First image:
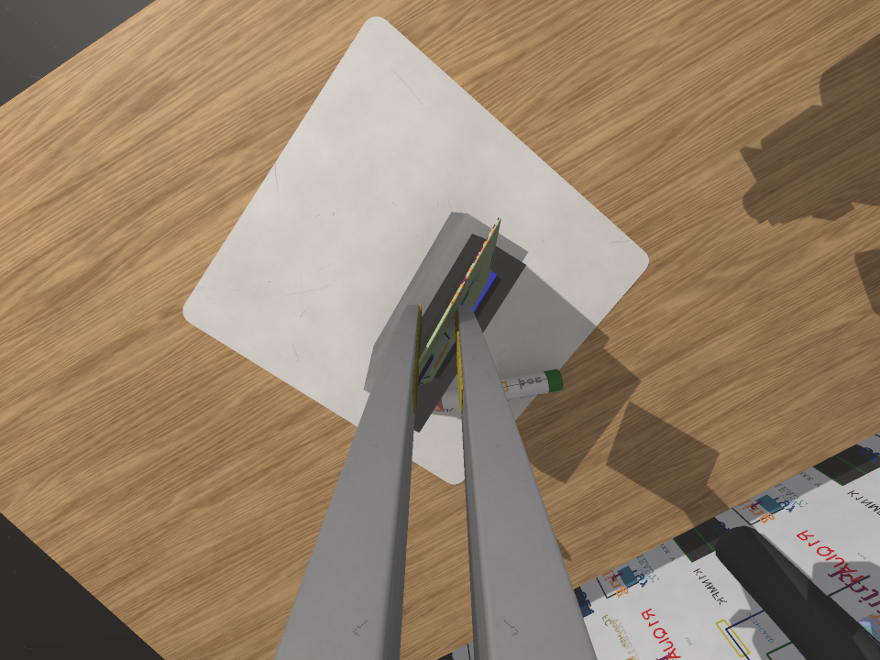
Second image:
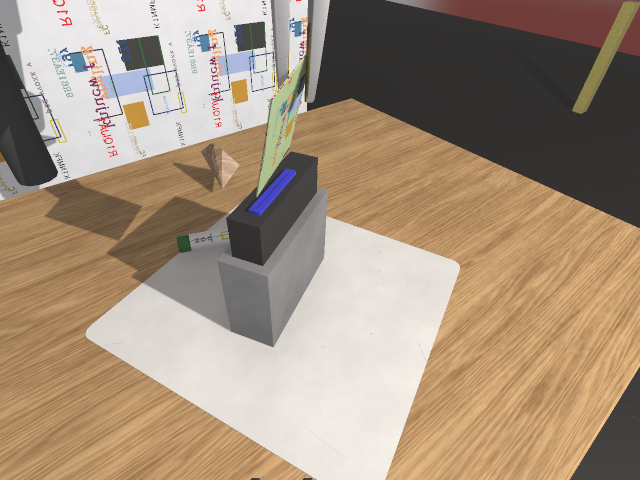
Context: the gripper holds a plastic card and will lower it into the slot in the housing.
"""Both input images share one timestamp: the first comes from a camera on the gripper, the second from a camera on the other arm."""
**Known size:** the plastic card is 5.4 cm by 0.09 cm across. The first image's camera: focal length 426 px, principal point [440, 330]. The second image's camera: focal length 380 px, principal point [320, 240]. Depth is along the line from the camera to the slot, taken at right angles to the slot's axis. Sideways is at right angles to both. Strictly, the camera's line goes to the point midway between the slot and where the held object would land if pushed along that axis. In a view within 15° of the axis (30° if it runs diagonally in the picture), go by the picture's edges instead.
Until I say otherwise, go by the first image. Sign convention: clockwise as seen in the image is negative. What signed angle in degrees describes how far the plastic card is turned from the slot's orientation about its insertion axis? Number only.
2

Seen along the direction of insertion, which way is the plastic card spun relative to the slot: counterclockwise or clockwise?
It's spun counterclockwise.

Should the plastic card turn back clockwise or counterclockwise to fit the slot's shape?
clockwise

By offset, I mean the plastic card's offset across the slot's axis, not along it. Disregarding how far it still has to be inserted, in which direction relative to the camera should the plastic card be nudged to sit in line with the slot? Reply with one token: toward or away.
away

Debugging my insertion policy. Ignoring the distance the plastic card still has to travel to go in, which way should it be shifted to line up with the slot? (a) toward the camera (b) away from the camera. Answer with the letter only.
b

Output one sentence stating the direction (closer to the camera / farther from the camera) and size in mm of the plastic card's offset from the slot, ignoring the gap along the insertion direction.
The plastic card is 1 mm closer to the camera.

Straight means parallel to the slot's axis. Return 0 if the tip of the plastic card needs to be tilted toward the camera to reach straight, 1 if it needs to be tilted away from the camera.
0

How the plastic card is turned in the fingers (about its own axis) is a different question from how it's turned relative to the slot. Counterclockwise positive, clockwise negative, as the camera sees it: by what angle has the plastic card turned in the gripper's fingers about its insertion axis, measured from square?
-29°

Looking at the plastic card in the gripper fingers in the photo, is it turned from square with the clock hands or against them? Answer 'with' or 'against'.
with
